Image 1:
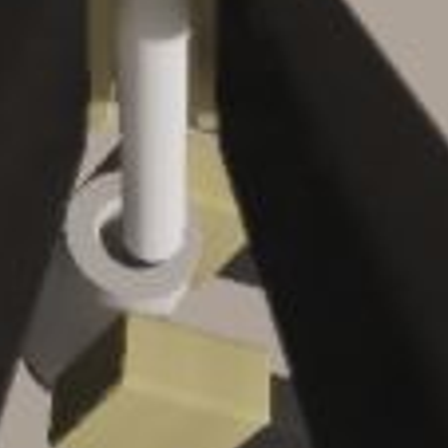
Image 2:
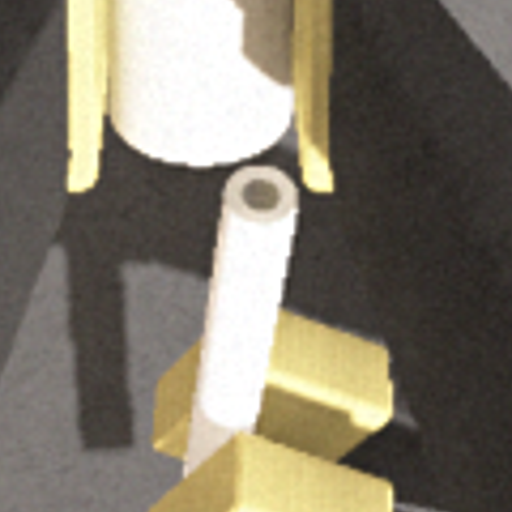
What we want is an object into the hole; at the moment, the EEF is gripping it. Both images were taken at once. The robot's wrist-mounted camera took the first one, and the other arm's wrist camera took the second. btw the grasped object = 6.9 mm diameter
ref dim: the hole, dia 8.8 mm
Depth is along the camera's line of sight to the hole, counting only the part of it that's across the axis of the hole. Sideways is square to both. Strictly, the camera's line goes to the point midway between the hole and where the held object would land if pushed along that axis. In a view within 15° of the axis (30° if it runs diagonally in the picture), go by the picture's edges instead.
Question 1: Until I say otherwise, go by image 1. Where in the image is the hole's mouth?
(134, 233)

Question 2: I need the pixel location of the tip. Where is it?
(152, 234)

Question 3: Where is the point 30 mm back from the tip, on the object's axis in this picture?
(152, 63)

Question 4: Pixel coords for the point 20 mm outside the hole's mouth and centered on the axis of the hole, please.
(176, 148)

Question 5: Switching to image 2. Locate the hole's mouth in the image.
(200, 105)

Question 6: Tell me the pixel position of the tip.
(261, 195)

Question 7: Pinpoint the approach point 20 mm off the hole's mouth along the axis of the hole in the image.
(200, 271)

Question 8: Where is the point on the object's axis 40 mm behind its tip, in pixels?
(224, 413)

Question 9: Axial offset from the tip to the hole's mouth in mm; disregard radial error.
11 mm

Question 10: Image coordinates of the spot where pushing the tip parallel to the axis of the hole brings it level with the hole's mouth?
(262, 104)

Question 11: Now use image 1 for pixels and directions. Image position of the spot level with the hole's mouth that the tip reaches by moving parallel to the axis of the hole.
(130, 277)

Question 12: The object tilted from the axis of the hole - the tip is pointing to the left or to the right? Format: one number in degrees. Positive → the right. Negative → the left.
15.1

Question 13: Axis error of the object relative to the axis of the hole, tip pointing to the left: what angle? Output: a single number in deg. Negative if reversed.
-15.1

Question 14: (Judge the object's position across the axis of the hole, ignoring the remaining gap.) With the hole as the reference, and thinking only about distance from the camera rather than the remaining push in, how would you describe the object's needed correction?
Further from the camera

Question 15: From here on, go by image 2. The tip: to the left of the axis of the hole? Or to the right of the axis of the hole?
Right
